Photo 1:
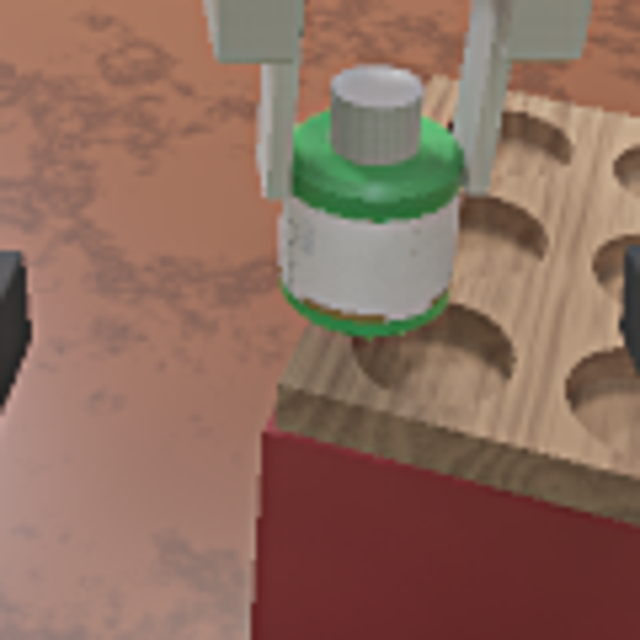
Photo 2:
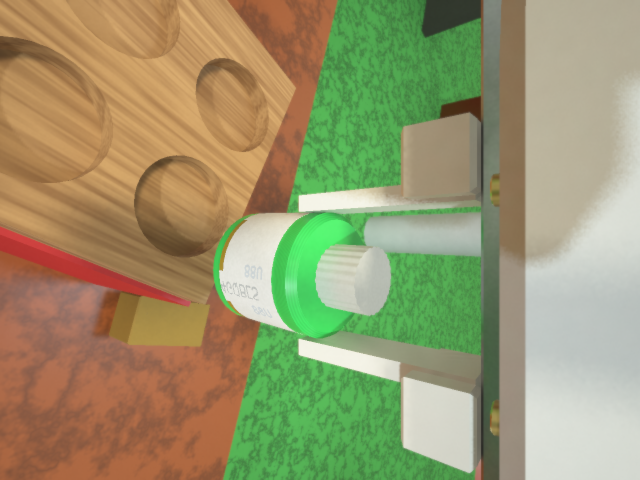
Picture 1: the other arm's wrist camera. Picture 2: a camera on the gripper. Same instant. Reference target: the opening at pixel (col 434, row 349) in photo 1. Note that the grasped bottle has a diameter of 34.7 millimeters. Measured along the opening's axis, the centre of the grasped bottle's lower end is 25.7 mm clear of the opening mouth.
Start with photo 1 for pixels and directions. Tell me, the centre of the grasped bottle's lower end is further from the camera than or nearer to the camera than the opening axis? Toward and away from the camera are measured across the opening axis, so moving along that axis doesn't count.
Nearer

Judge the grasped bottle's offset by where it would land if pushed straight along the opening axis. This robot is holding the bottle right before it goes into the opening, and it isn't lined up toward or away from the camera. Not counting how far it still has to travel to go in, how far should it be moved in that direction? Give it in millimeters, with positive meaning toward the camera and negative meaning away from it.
-15.6 mm

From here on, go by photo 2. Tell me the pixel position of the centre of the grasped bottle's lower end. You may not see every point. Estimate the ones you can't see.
(255, 264)

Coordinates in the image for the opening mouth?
(186, 206)

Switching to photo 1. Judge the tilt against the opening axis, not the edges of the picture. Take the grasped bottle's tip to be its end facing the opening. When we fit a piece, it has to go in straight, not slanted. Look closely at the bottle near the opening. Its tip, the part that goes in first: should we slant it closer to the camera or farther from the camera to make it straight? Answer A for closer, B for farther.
B

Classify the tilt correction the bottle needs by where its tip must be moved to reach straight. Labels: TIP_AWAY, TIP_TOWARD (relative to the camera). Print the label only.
TIP_AWAY

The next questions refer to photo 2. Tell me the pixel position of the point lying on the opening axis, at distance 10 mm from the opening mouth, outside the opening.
(202, 205)

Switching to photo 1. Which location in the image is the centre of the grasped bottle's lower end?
(365, 290)

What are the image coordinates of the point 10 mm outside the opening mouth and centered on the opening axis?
(439, 314)

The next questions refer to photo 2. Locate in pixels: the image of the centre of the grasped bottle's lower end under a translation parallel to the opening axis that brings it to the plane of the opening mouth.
(210, 261)

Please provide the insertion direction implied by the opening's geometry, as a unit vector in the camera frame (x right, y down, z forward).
[-0.78, -0.01, 0.62]

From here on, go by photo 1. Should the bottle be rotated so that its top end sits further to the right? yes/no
yes

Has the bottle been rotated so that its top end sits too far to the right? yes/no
no

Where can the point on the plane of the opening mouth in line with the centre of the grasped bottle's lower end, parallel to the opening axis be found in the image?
(354, 385)

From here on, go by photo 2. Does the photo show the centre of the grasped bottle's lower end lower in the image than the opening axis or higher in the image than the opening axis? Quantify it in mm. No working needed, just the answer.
20.2 mm lower

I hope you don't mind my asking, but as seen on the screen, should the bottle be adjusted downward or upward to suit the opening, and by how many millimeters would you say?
Upward, 20.2 mm
